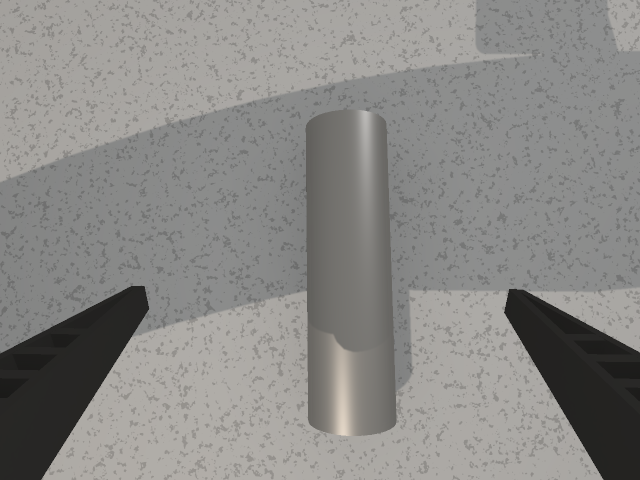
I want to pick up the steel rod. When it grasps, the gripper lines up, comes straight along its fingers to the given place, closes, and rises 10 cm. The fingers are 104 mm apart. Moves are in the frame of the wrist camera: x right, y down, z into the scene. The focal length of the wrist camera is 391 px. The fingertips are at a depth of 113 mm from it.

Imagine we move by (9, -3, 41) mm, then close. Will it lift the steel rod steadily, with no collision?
Yes
